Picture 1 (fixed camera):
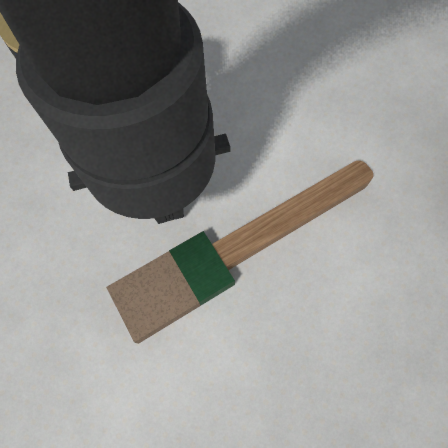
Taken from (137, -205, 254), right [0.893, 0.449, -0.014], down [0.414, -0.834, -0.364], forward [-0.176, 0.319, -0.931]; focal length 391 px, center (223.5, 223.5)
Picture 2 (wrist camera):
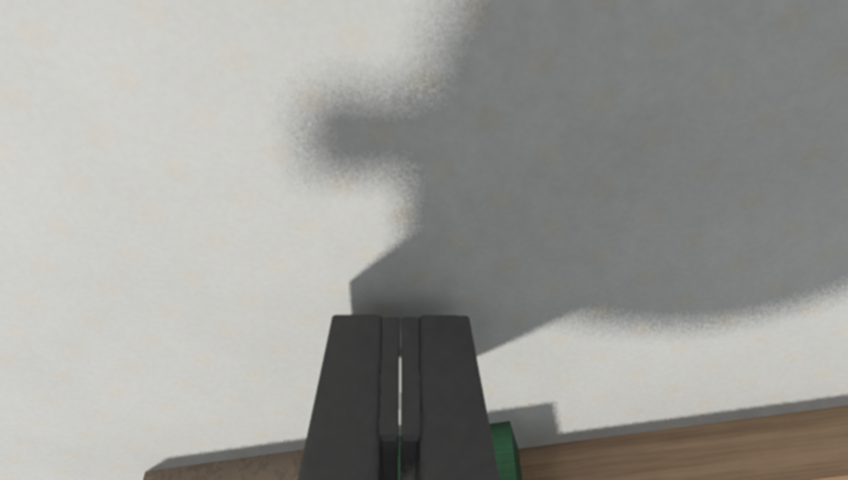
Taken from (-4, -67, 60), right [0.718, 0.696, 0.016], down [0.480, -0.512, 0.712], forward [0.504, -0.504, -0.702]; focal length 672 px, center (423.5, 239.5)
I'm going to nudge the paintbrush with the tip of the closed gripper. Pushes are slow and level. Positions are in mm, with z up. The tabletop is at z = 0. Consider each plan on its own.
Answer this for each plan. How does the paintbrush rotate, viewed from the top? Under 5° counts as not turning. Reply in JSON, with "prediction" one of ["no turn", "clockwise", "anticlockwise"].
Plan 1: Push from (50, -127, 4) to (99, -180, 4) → {"prediction": "anticlockwise"}
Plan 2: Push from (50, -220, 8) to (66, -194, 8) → {"prediction": "no turn"}
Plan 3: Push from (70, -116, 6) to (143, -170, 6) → {"prediction": "anticlockwise"}
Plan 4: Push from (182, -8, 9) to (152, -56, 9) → {"prediction": "no turn"}
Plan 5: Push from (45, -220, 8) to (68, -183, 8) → {"prediction": "no turn"}
